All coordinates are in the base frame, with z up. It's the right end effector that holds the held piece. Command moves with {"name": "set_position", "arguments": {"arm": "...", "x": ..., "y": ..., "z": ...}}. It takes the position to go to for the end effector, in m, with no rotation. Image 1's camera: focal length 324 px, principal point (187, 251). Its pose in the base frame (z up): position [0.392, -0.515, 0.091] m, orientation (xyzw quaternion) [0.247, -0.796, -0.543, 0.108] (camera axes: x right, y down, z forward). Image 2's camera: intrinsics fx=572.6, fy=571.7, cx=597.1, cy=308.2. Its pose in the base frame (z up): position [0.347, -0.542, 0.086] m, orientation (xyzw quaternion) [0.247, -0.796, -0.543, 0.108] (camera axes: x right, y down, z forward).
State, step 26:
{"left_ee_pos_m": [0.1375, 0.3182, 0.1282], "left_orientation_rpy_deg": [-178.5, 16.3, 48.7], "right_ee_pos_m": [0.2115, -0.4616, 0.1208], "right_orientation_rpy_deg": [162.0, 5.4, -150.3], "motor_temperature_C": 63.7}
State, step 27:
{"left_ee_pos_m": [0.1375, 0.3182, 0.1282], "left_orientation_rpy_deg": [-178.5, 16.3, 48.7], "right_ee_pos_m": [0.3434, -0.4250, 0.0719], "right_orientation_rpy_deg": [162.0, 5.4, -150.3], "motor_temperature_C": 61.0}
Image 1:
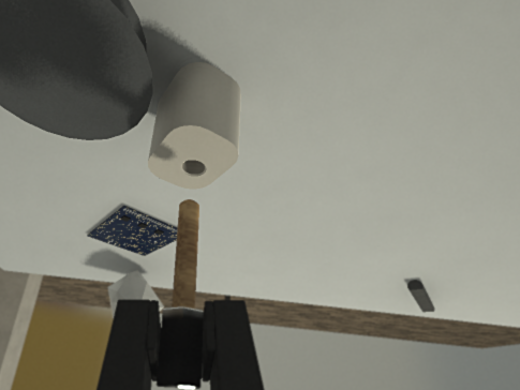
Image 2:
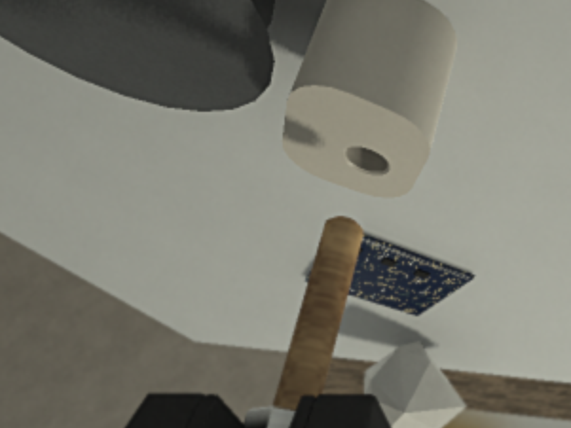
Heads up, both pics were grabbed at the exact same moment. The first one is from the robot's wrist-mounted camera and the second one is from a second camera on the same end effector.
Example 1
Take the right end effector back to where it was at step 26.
{"name": "set_position", "arguments": {"arm": "right", "x": 0.2115, "y": -0.4616, "z": 0.1208}}
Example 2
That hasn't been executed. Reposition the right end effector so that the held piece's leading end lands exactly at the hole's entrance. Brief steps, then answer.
Now at [0.3434, -0.4250, 0.0719]
Move by [-0.0003, 0.0004, -0.0160]
x: 0.3434 - 0.0003 = 0.3431
y: -0.4250 + 0.0004 = -0.4246
z: 0.0719 - 0.0160 = 0.0559
Final answer: {"name": "set_position", "arguments": {"arm": "right", "x": 0.3431, "y": -0.4246, "z": 0.0559}}
